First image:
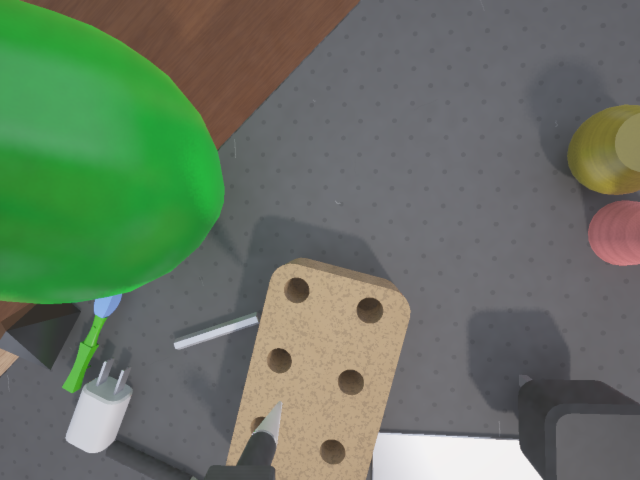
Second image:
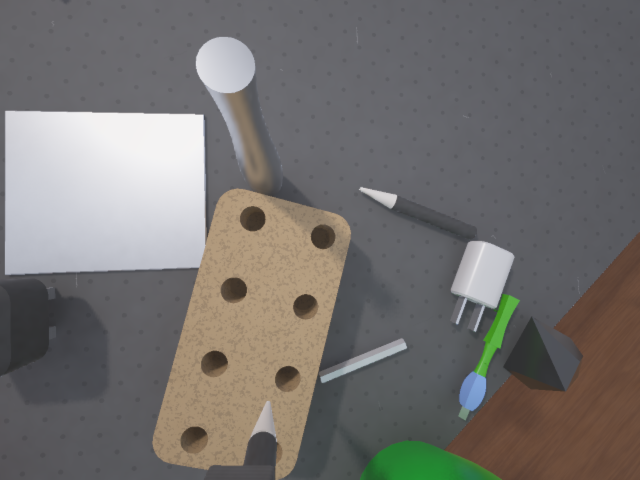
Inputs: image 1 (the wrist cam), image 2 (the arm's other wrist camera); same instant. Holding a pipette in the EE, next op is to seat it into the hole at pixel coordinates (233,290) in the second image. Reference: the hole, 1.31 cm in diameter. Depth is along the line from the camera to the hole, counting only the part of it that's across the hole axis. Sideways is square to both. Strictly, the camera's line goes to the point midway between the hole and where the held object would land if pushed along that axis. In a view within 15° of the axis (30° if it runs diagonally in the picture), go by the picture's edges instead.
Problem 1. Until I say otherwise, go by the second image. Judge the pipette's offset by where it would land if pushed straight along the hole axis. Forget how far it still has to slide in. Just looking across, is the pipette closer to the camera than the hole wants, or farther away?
farther away

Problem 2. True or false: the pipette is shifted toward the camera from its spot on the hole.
False

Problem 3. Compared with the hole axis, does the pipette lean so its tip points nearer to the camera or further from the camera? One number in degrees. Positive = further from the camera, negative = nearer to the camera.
-2

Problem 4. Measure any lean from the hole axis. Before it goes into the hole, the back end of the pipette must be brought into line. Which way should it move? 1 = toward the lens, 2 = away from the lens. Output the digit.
1

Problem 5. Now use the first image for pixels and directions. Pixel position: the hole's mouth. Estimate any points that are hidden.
(332, 451)

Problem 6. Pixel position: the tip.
(280, 403)

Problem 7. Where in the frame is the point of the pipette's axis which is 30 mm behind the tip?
(255, 460)

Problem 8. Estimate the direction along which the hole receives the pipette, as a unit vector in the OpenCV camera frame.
[0.11, -0.03, 0.99]

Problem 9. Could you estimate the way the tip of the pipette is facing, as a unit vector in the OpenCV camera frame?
[0.10, 0.00, 0.99]

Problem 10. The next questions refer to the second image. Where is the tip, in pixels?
(268, 403)

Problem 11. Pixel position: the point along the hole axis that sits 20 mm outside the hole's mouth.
(224, 296)

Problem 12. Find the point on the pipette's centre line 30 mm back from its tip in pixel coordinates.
(260, 460)

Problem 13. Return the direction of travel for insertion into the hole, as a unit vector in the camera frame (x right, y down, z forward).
[-0.11, 0.03, 0.99]

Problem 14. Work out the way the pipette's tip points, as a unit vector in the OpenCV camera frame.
[-0.10, 0.00, 0.99]

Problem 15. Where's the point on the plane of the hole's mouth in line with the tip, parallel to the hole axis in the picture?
(272, 372)

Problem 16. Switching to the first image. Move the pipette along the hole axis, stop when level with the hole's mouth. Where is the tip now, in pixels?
(294, 368)

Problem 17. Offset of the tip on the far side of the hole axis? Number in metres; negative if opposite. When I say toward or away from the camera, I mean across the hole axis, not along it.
-0.0370

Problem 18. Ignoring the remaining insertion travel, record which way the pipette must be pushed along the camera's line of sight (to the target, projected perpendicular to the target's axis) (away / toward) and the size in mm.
Away, 37.0 mm

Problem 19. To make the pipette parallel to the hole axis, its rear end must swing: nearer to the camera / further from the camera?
Further

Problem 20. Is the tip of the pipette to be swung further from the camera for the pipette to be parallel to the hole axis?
No
